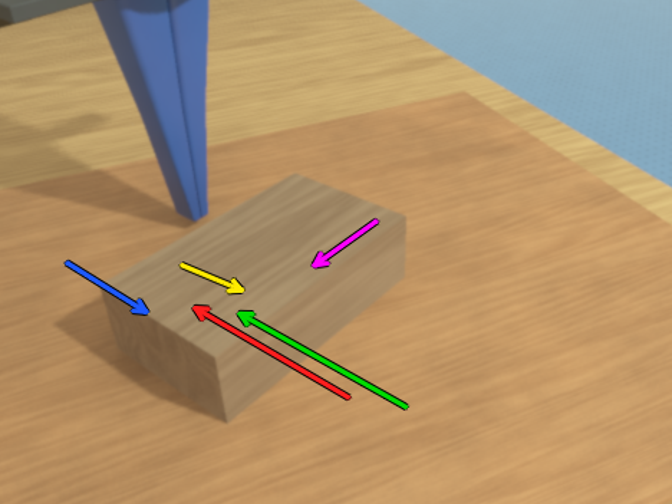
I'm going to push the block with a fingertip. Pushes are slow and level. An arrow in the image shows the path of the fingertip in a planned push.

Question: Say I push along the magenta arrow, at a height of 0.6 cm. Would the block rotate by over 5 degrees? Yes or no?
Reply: No
